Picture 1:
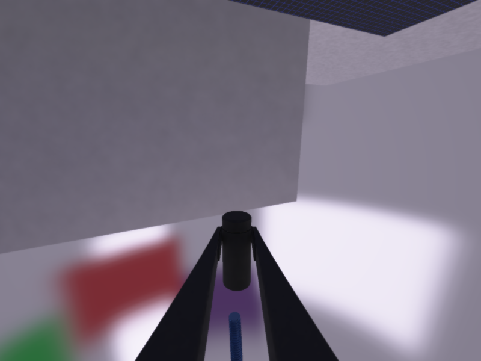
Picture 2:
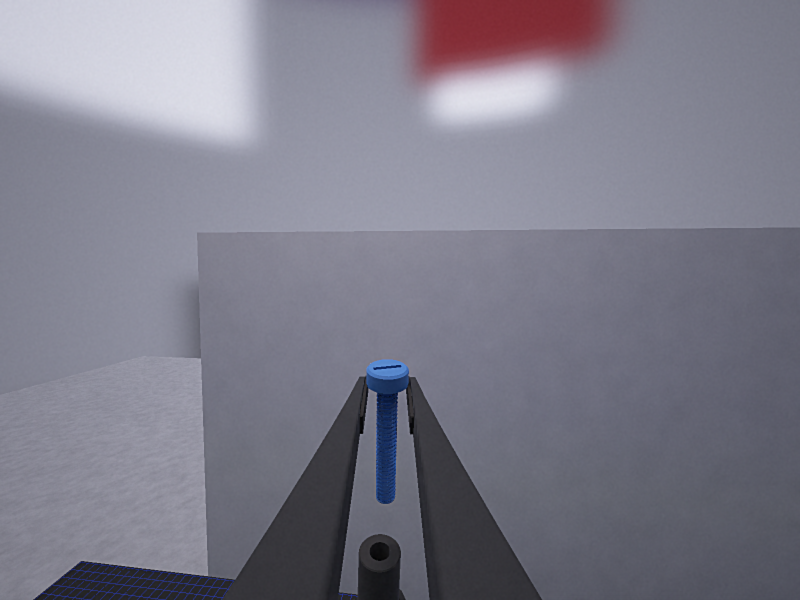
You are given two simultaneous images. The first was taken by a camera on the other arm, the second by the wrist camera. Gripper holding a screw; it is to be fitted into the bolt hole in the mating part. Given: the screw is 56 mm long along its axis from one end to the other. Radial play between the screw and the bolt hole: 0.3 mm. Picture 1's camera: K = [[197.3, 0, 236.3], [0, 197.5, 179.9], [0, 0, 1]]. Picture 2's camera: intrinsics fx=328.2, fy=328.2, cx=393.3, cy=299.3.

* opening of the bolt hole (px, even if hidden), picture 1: (236,281)
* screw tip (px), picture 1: (234,316)
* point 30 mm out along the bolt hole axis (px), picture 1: (236,322)
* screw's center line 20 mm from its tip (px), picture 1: (235,344)
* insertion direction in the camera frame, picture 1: [0.00, -0.98, -0.19]
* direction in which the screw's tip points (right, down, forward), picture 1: [-0.04, -0.99, -0.09]
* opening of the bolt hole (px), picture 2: (379,551)
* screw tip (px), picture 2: (385,496)
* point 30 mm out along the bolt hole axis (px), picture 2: (382,484)
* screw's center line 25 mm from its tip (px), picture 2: (386,442)
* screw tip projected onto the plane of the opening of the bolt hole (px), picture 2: (383,551)
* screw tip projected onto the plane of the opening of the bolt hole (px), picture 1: (234,281)
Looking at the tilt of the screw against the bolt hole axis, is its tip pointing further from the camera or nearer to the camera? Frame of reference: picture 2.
further
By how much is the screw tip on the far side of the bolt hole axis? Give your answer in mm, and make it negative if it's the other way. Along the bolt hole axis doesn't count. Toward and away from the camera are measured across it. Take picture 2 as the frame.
-0.1
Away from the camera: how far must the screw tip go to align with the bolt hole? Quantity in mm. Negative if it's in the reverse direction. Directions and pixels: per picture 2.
0.1
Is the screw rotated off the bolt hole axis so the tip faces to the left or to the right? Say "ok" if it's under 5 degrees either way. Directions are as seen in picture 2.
ok
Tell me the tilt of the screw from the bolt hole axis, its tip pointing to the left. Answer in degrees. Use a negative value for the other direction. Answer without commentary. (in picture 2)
-1
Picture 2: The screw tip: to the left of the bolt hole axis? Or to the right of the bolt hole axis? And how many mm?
1.5 mm right
